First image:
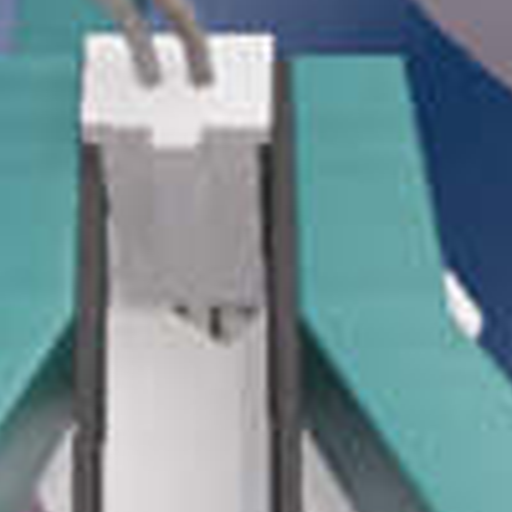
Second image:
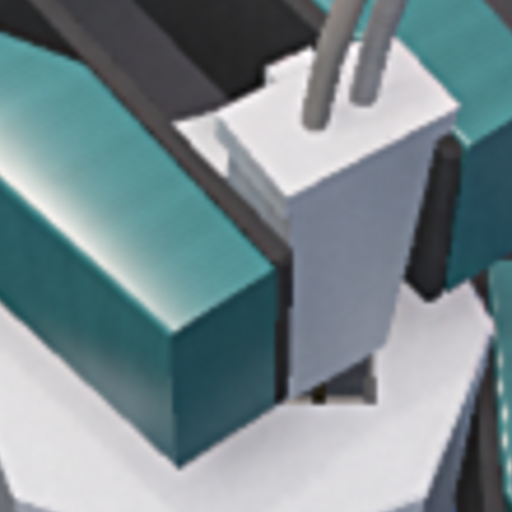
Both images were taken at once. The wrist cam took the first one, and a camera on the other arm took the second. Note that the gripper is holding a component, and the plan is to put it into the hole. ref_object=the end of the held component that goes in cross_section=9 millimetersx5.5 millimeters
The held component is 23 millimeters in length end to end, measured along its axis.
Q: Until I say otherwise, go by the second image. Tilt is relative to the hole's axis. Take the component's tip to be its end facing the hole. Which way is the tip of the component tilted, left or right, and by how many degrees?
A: Left, 3.3 degrees
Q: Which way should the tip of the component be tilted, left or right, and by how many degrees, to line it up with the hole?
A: Right, 3.3 degrees
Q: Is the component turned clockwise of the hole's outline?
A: No.
